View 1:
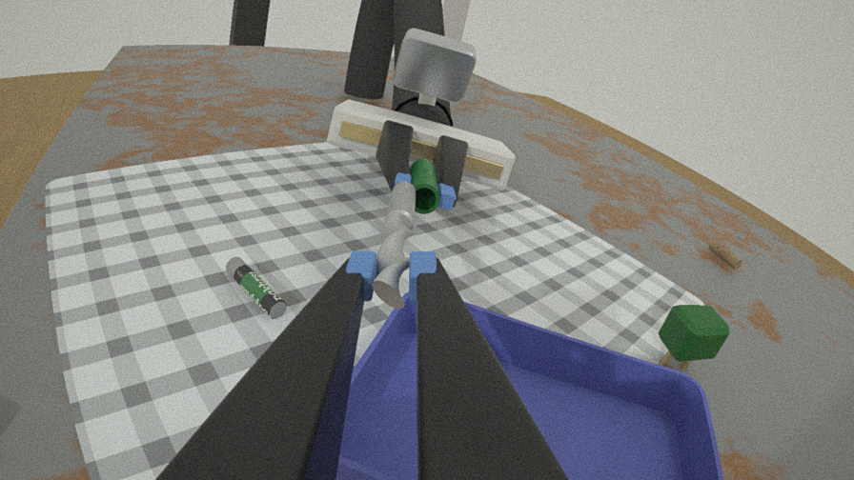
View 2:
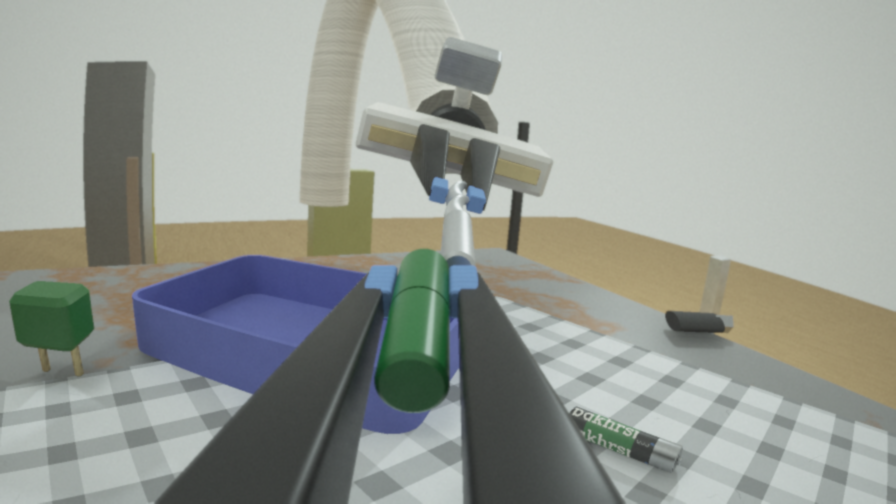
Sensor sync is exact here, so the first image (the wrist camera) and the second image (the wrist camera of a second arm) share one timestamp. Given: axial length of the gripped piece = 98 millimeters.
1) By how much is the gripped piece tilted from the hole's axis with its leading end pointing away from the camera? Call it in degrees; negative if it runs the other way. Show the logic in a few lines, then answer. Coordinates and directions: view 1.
If it were straight, the gripped piece would be seen about 16° from end-on
It's seen about 15° from end-on
Its back end leans 16 - 15 = 1° closer to the camera, so its leading end points farther from the camera
=> 1

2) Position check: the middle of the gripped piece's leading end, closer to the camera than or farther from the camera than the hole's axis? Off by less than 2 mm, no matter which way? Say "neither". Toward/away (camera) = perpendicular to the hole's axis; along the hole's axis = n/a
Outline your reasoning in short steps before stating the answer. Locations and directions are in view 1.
View 1: leading end at (404, 192), hole at (424, 199)
View 2: leading end at (457, 268), hole at (424, 271)
Let g be the gap along the axis, d the offset away from view 1's camera, and s the offset to the right in view 1
s ≈ -8.9 mm
In view 1 it looks -3.5 mm out along the axis: 0.29 g + 0.96 d + 0.07 s = -3.5
In view 2 it looks 1.9 mm out along the axis: 0.38 g - 0.92 d + 0.11 s = 1.9
Solving: g = 0.2 mm, d = -3.1 mm
=> closer

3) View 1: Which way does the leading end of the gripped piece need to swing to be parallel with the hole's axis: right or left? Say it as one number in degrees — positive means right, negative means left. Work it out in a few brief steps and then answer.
Leading end at (404, 192)
50 mm back along its center line: (398, 230)
If it were straight, that would be at (400, 232)
The difference has a component of 2.2 px left
At about 2.93 px/mm, that's 2.2 / 2.93 = 0.8 mm
Its back end leans asin(0.8 / 50) = 1° that way, so its leading end points right
=> -1

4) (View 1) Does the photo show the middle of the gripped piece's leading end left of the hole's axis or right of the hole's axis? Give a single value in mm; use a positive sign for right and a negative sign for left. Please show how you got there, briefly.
Leading end at (404, 192), hole at (424, 199)
Gap along the axis ≈ 0.2 mm
Pushed straight in, it lands at (404, 192)
Its miss has a component of 20.0 px left
Scale that way ≈ 2.26 px/mm
Offset = 20.0 / 2.26 = 8.8 mm
=> -8.8

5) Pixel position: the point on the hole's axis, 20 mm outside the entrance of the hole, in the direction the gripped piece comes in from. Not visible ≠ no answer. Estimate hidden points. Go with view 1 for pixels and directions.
(424, 213)

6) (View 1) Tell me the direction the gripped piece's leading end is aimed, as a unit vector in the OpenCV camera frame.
[-0.01, -0.35, 0.94]

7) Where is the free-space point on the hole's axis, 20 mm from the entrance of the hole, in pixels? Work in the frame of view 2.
(427, 248)

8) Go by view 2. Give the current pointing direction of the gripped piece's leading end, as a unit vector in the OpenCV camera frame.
[-0.02, 0.35, -0.94]

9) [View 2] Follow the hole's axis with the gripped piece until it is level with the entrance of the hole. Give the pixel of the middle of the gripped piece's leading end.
(457, 269)

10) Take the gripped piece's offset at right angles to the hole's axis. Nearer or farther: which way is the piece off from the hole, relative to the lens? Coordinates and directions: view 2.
Nearer

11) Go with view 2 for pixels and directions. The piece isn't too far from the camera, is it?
No, it isn't.
